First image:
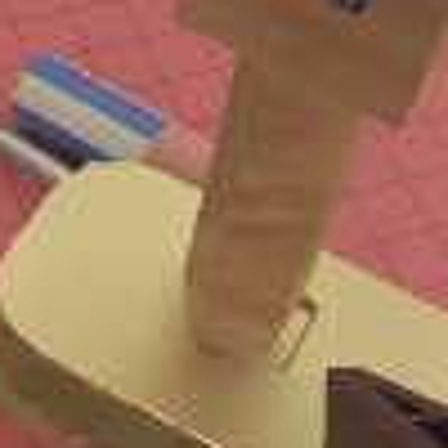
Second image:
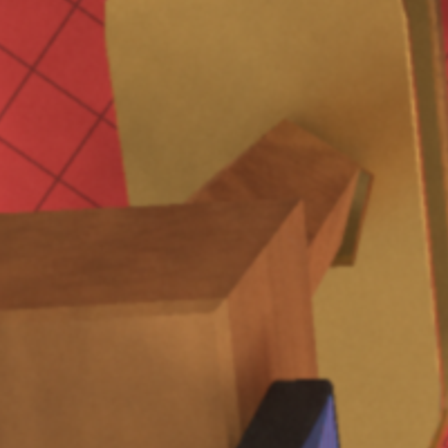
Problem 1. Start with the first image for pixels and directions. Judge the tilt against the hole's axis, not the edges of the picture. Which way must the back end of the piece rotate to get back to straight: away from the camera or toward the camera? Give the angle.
Toward the camera, 4°
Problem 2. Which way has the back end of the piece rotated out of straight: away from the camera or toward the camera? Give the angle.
Away from the camera, 4°
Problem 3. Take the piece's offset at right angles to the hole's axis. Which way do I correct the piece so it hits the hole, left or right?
right
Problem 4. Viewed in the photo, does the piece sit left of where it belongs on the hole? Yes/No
Yes
